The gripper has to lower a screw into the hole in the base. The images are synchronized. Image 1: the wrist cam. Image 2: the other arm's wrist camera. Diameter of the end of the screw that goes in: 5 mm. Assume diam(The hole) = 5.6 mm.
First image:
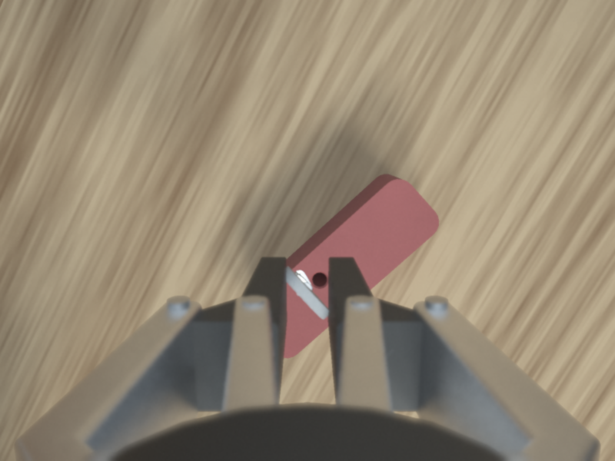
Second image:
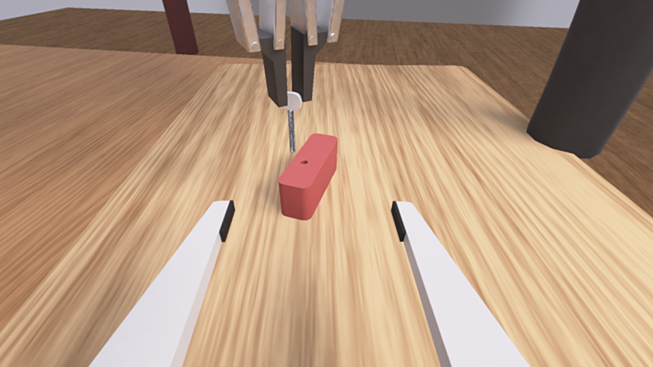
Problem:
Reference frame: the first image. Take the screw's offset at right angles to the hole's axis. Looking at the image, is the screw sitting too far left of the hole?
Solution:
Yes
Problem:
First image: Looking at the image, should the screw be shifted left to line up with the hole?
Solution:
No
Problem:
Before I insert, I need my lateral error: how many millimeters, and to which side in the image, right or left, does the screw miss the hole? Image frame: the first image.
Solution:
7.6 mm, left
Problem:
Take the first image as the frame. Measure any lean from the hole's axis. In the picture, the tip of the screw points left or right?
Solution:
left
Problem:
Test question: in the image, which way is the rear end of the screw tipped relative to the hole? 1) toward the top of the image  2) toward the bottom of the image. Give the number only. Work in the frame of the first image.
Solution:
1
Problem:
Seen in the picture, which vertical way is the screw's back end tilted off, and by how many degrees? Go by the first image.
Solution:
Up, 8°
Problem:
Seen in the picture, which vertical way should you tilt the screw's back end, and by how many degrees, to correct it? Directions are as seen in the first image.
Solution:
Down, 8°
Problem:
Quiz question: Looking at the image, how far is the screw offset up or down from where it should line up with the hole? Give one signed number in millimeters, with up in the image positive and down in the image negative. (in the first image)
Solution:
+3.5 mm
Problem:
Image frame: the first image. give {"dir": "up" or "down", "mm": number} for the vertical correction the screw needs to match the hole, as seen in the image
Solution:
{"dir": "down", "mm": 3.5}
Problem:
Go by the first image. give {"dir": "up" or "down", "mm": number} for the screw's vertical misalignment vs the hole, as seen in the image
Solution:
{"dir": "up", "mm": 3.5}
